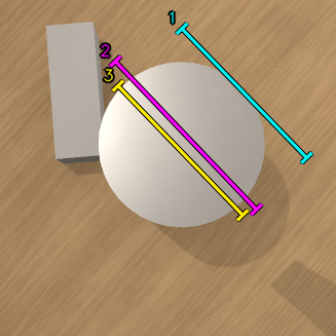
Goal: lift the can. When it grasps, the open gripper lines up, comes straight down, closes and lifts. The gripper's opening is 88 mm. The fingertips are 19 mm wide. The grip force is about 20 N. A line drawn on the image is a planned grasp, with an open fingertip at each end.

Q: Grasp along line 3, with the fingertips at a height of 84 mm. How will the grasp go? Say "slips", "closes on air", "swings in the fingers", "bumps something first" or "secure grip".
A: secure grip
